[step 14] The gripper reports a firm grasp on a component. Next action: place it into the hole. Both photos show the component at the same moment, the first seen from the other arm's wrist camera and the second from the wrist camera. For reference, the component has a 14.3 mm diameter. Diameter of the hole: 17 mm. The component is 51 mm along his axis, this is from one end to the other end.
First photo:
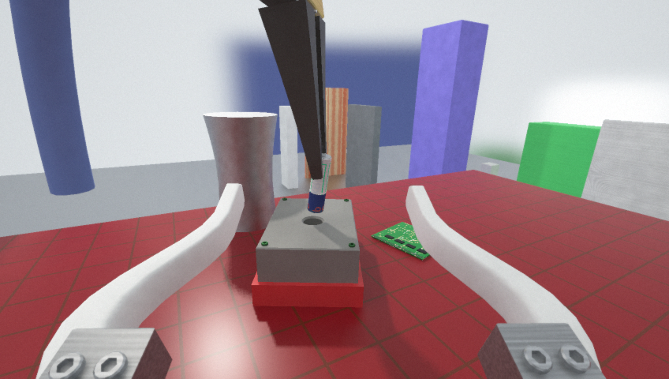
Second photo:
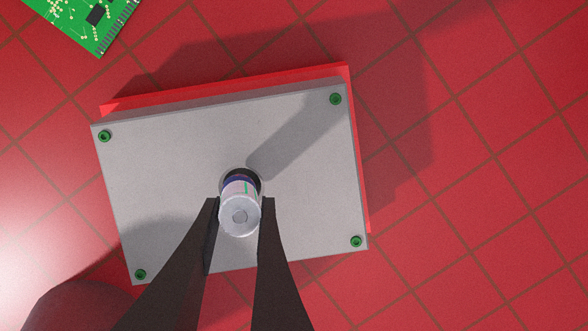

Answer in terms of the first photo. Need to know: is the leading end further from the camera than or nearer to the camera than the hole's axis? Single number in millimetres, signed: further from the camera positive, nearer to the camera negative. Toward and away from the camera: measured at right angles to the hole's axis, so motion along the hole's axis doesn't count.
0

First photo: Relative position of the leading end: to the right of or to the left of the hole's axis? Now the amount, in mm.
Right, 2 mm

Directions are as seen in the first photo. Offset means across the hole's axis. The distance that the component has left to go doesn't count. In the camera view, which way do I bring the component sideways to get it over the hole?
To the left

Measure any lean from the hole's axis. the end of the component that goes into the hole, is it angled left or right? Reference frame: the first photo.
left

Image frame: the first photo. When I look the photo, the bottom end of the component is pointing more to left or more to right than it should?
left

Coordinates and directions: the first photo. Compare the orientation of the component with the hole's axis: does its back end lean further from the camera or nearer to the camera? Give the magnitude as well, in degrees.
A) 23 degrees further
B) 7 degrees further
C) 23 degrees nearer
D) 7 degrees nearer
D
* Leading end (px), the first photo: (315, 209)
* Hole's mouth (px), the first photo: (312, 220)
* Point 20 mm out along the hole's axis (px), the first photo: (312, 199)
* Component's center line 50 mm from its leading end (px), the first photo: (323, 155)
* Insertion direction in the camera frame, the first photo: [-0.02, 0.95, 0.31]
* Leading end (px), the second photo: (239, 190)
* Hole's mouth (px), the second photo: (241, 187)
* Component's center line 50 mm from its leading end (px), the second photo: (240, 216)
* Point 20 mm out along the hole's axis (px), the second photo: (237, 203)
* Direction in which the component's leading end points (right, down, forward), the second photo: [-0.11, -0.13, 0.99]
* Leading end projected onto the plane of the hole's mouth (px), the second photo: (241, 182)
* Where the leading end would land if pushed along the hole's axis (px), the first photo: (315, 220)
